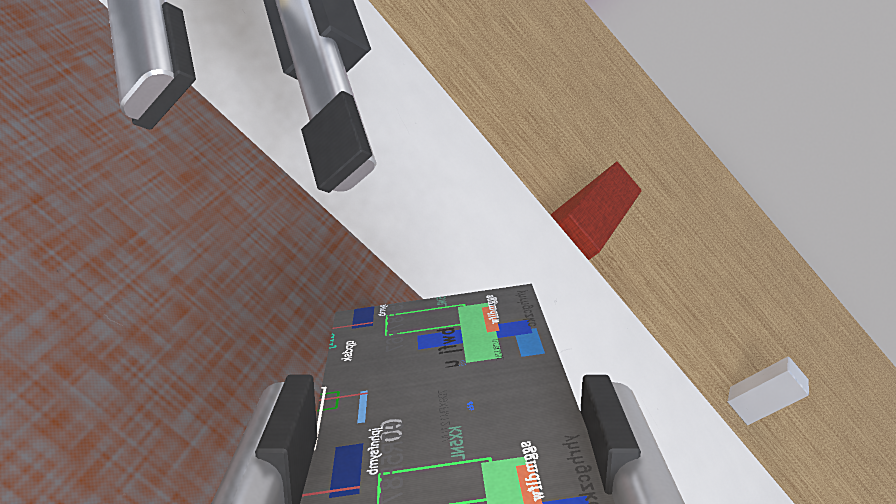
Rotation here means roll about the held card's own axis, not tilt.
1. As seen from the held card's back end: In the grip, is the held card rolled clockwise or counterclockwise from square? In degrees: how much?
8 deg counterclockwise
